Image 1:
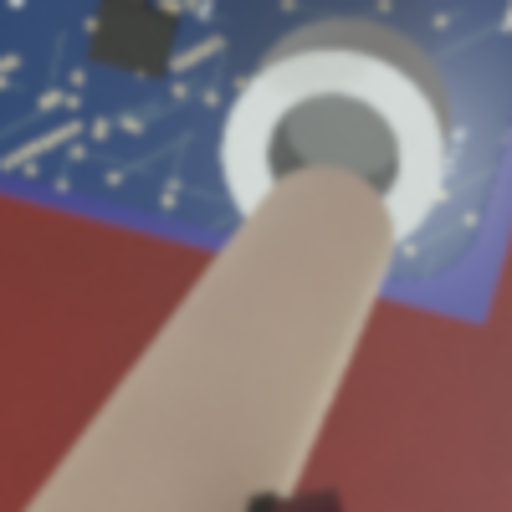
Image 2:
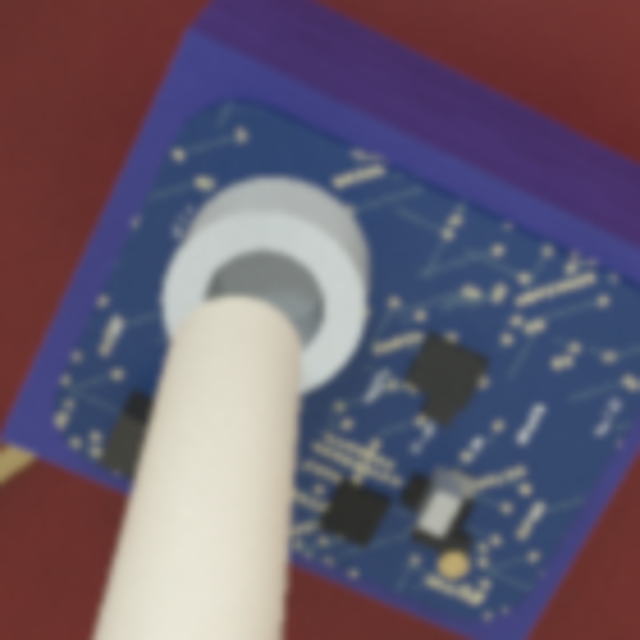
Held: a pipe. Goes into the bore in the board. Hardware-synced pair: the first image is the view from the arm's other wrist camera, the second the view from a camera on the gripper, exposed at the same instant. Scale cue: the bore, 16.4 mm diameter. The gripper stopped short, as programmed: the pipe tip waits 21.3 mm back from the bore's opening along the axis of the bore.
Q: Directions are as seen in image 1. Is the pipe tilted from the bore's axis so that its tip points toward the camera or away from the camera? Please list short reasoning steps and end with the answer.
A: Tip at [323, 235]
50 mm back along its center line: [210, 430]
If it were straight, that would be at [246, 468]
The difference has a component of 23.2 px toward the camera
At about 11.38 px/mm, that's 23.2 / 11.38 = 2.0 mm
Its back end leans asin(2.0 / 50) = 2° that way, so its tip points away from the camera
Answer: away

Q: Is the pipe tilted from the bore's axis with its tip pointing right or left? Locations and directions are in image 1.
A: right
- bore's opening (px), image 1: [333, 156]
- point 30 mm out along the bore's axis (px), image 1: [299, 250]
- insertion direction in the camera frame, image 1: [0.01, -0.23, 0.97]
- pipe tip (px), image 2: [236, 355]
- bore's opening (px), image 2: [264, 307]
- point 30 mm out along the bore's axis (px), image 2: [236, 401]
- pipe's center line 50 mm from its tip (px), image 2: [193, 614]
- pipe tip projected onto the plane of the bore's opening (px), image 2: [256, 293]
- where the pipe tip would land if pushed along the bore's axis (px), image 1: [345, 170]
